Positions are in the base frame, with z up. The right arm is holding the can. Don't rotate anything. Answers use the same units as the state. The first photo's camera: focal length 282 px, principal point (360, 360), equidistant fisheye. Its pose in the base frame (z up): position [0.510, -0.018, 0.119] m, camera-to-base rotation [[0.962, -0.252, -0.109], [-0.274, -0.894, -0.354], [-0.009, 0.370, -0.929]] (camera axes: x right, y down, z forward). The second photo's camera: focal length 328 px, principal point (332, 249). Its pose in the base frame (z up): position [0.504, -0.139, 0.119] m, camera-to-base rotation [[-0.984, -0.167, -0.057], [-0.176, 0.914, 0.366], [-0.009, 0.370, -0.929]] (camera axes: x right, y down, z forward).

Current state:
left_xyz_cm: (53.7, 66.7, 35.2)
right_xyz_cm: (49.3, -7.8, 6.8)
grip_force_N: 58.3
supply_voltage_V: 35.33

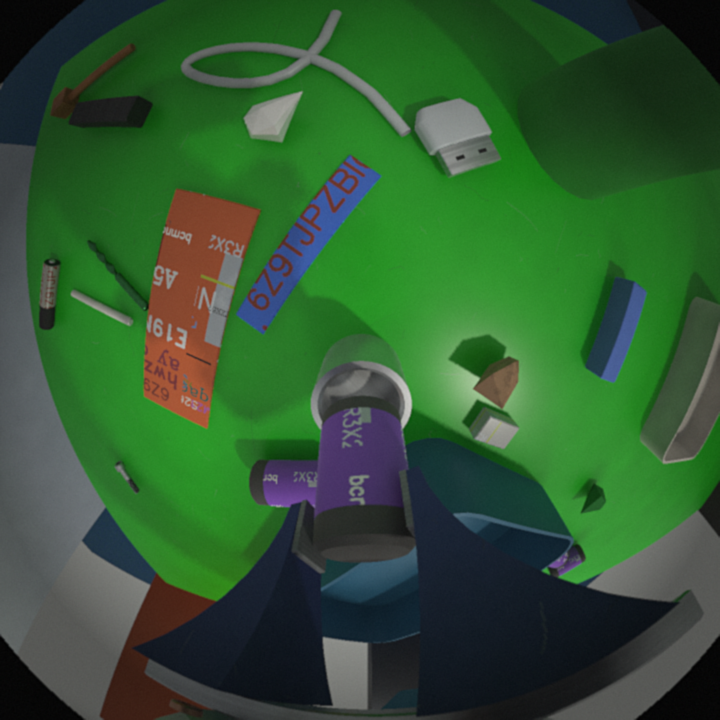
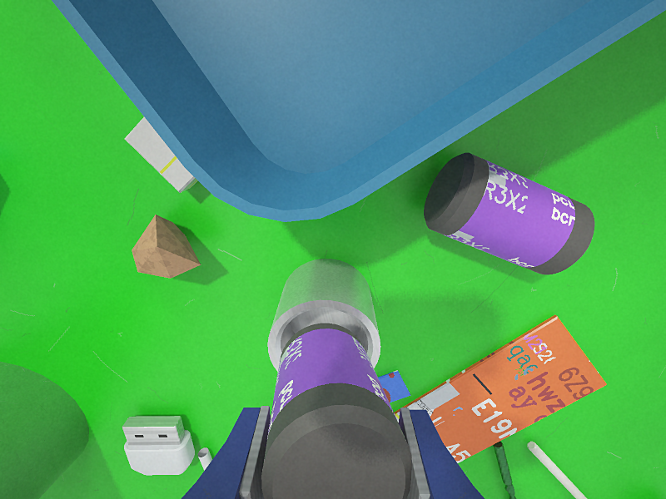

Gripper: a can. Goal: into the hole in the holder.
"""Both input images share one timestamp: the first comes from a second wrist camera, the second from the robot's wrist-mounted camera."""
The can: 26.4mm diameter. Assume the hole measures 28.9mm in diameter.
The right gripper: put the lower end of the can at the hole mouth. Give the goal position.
(49.3, -7.8, 6.1)
